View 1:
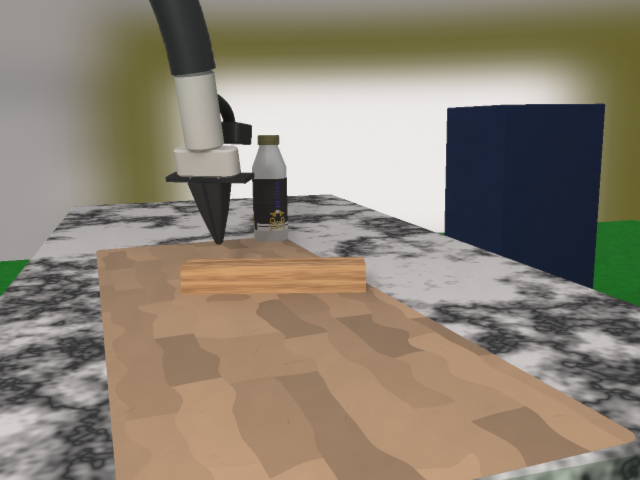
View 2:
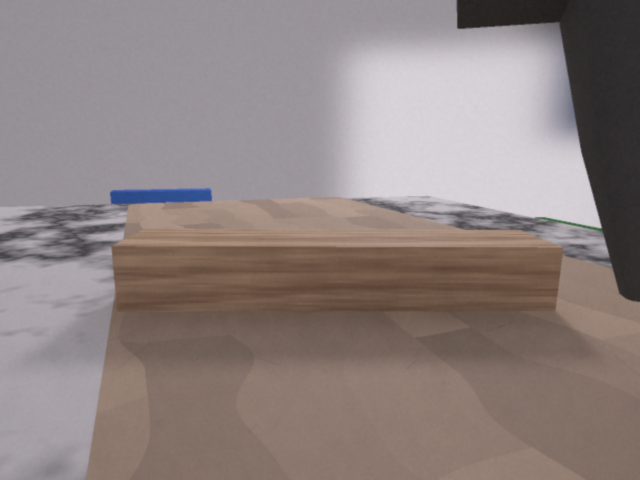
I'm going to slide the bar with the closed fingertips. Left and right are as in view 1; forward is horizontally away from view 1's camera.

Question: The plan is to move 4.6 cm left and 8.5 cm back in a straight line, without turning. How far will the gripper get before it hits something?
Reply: All the way
